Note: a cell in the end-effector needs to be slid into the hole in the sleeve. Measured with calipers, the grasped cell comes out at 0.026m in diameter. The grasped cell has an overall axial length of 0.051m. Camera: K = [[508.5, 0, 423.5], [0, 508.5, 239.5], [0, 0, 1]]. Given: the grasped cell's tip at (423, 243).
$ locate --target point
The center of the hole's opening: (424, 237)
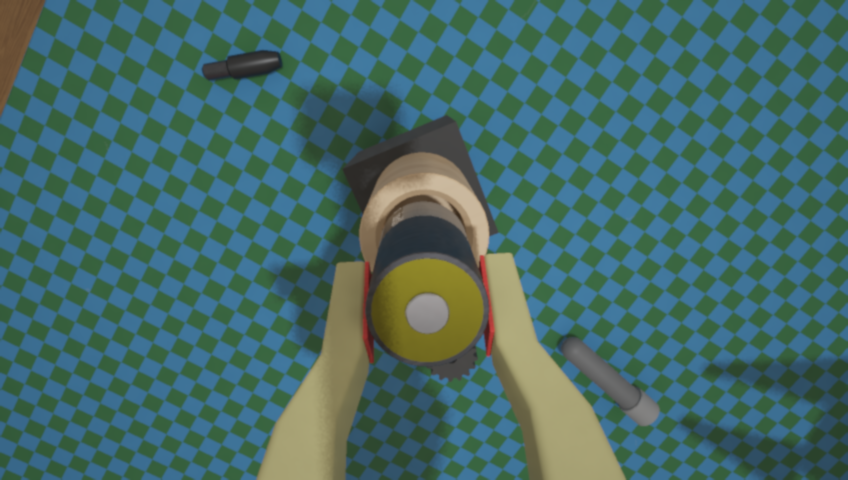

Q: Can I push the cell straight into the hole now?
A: Yes. It's lined up and straight, so slide it straight in.
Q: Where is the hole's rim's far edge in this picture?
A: (426, 277)
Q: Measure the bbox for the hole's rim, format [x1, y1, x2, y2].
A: [381, 195, 466, 277]
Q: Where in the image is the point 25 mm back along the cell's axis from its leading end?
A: (425, 271)
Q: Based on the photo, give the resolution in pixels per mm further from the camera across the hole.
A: 3.0
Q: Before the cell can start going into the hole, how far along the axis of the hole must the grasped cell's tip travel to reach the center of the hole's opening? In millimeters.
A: 7.0 mm
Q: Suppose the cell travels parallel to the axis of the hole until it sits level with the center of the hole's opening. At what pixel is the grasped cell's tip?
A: (423, 237)
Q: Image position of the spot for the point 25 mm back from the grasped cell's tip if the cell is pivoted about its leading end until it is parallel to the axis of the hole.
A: (425, 271)
